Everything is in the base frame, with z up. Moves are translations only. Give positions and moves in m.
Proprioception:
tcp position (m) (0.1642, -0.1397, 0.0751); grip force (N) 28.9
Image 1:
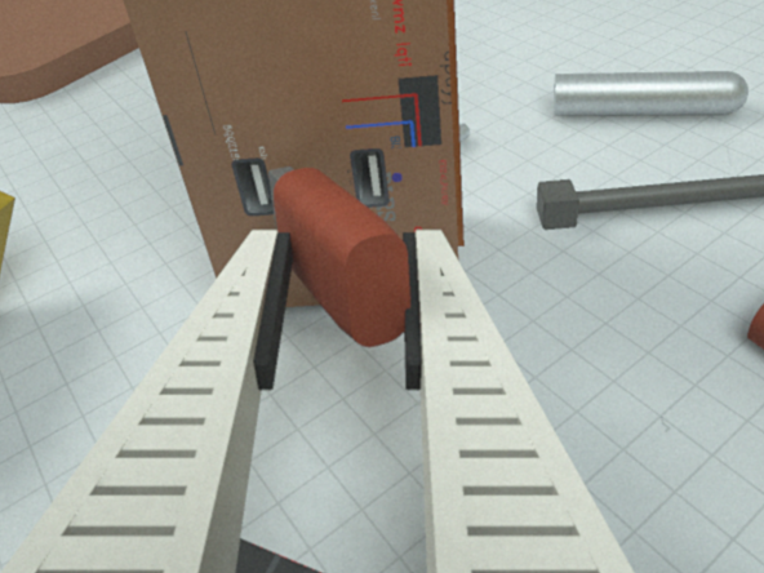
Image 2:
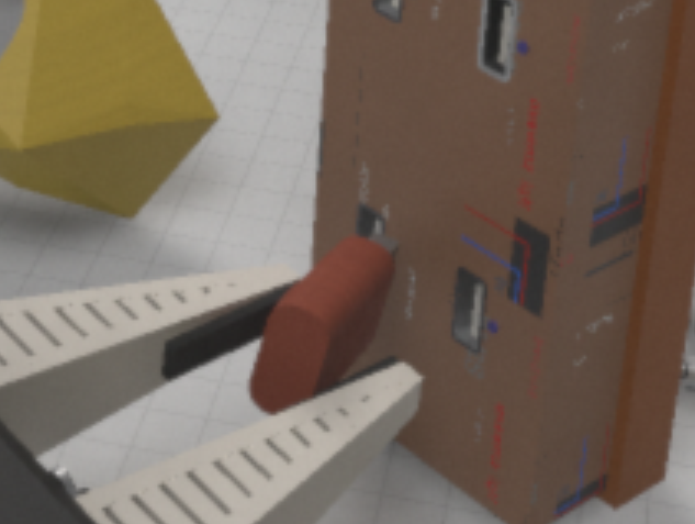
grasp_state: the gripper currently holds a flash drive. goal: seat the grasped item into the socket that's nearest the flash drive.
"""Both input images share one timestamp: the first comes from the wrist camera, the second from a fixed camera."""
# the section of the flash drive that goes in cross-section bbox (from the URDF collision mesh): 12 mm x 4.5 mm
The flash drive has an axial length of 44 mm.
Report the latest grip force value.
28.9 N
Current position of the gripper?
(0.1642, -0.1397, 0.0751)
